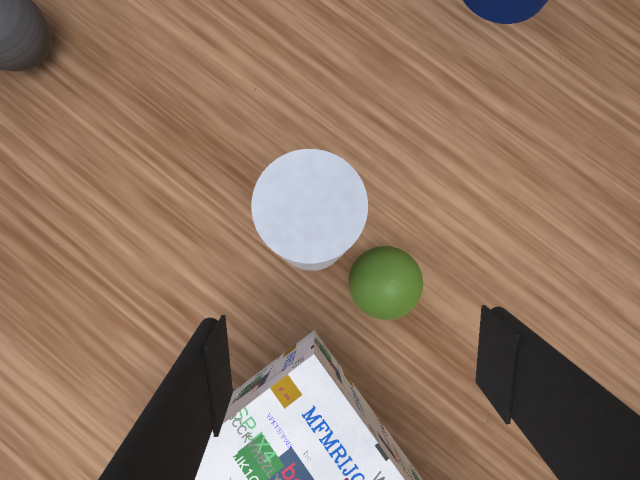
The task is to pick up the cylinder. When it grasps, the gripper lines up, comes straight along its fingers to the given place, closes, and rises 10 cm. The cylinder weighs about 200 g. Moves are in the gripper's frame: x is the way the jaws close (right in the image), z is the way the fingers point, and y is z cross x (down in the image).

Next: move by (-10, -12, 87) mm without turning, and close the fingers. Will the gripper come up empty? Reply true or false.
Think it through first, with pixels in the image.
Open fingertips: (245, 238) and (380, 234)
Their height above the table: 83 mm
Way in: clear.
The fingers overlap it by 24 mm from their tips.
Width at the pads: 50 mm
Once gripped, the pads press on it head-on.
Weight: about 200 g
Center of mass: (311, 223)
The pads can hold that.
Answer: false

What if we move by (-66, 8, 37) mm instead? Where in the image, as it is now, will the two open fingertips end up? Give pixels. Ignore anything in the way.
(74, 327) and (256, 320)

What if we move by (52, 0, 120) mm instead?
(360, 241) and (471, 237)

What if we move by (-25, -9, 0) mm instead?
(132, 328) and (388, 318)
